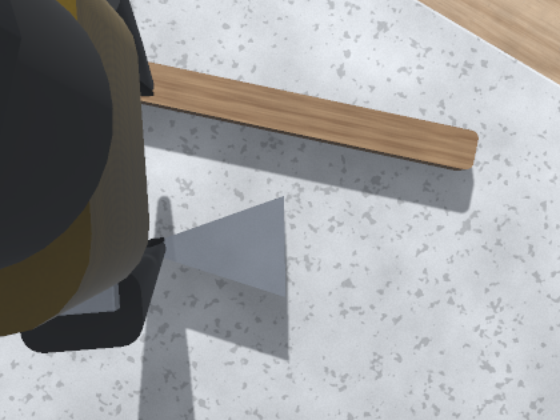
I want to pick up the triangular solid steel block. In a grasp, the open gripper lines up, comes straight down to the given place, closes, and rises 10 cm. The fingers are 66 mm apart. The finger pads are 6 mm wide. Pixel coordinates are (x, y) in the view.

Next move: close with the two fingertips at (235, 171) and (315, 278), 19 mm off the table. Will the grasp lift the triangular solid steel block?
No.
